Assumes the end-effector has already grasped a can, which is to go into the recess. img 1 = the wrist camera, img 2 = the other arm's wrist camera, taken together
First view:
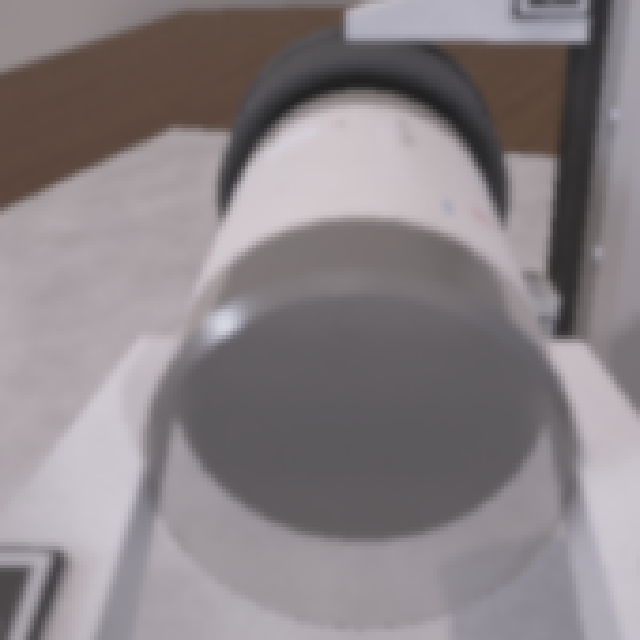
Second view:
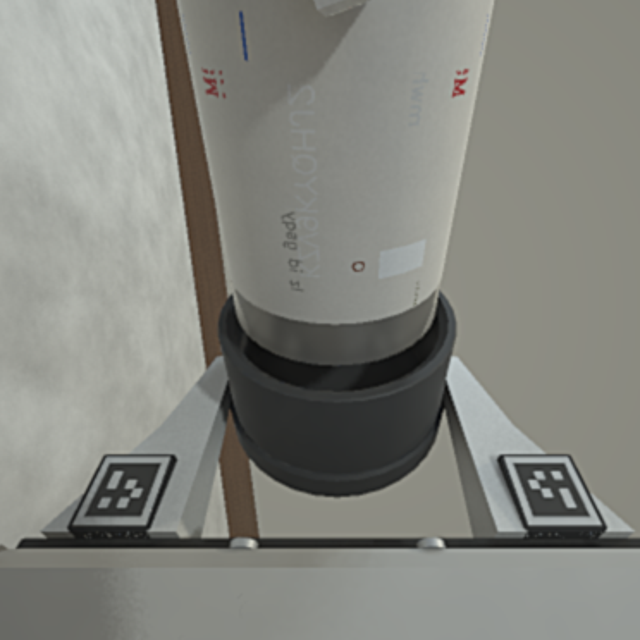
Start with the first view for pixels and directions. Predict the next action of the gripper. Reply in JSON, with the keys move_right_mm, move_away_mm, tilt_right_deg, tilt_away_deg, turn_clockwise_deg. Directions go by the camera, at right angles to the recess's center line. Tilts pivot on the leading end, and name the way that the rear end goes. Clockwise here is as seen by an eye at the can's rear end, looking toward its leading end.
{"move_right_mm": 0.3, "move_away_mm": -0.4, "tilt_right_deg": 0, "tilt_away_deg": 0, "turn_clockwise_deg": 0}
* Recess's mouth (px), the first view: (362, 204)
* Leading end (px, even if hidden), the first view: (361, 209)
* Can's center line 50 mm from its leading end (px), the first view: (360, 316)
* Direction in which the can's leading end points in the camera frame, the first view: [0.03, -0.38, 0.93]
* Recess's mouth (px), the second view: (337, 309)
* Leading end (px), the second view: (335, 301)
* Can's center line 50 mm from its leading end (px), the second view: (335, 100)
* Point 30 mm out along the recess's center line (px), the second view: (337, 206)
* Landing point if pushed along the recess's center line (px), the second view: (335, 308)
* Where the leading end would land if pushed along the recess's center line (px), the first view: (361, 205)

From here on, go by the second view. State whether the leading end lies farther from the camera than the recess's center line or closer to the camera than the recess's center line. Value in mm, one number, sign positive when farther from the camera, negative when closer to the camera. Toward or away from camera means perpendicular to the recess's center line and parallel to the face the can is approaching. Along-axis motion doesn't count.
0
